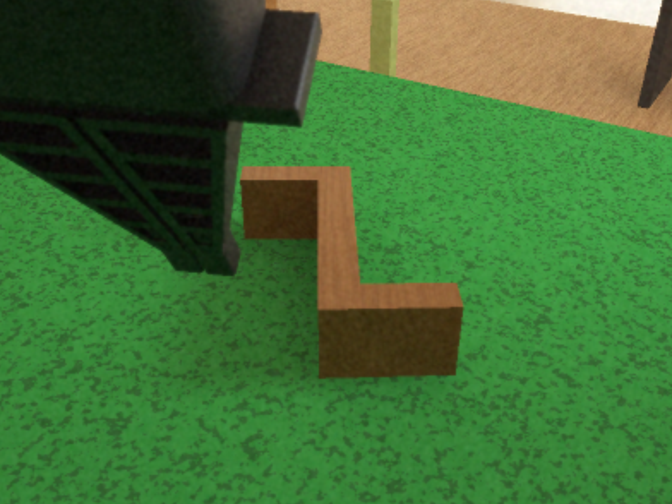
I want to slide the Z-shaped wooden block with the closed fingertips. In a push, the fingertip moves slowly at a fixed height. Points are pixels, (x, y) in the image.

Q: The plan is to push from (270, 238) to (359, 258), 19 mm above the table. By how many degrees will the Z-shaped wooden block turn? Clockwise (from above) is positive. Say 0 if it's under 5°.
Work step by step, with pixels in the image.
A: In the image, it goes mostly right.
The center of mass is at (336, 258). Projected to the push's height, it's at (336, 253).
The push's line passes through the center of mass.
Pushing right, through the center of mass, slides it with almost no turn.
Answer: 0
